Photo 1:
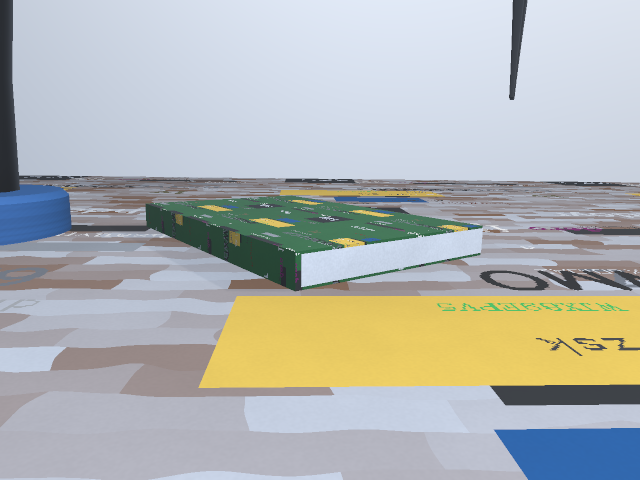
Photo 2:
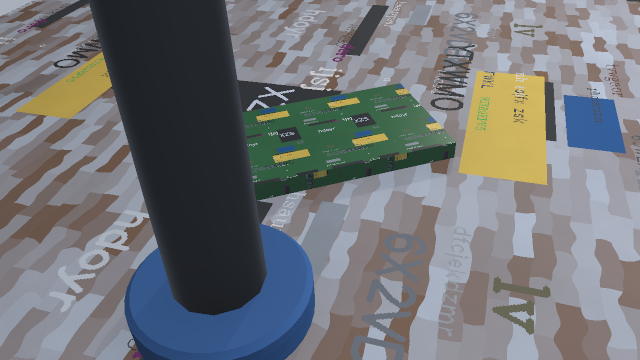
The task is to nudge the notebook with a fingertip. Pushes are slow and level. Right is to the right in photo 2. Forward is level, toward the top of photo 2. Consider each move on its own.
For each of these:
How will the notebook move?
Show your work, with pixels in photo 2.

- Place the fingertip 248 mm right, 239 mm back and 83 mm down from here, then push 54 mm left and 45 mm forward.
Center of mass: (332, 135)
Path: (440, 113) to (362, 87)
Looking along the push, its line passes 71 mm right of the center of mass.
Pushing on the right turns it counterclockwise.
Answer: It slides, and turns counterclockwise by about 20° (seen from above).

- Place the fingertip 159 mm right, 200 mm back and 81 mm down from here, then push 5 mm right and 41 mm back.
Center of mass: (332, 135)
Path: (320, 90) to (326, 116)
Looking along the push, its line passes 1 mm right of the center of mass.
That leaves almost no lever to turn it.
Answer: It slides along with almost no turn.

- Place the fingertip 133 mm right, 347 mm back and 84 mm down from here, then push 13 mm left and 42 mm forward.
Center of mass: (332, 135)
Path: (275, 214) to (260, 173)
Looking along the push, its line passes 57 mm left of the center of mass.
Pushing on the left turns it clockwise.
Answer: It slides, and turns clockwise by about 15° (seen from above).

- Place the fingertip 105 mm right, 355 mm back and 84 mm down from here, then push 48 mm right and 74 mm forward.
Center of mass: (332, 135)
Path: (226, 224) to (312, 150)
Looking along the push, its line passes 3 mm left of the center of mass.
The fingertip meets that side 50° from head-on, so it slides along it, and the force ends up left of the center of mass.
That turns it clockwise.
Answer: It slides, and turns clockwise by about 20° (seen from above).

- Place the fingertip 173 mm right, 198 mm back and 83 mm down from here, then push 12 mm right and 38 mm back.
Center of mass: (332, 135)
Path: (337, 91) to (354, 114)
Looking along the push, its line passes 24 mm left of the center of mass.
Pushing on the left turns it clockwise.
Answer: It slides, and turns clockwise by about 15° (seen from above).
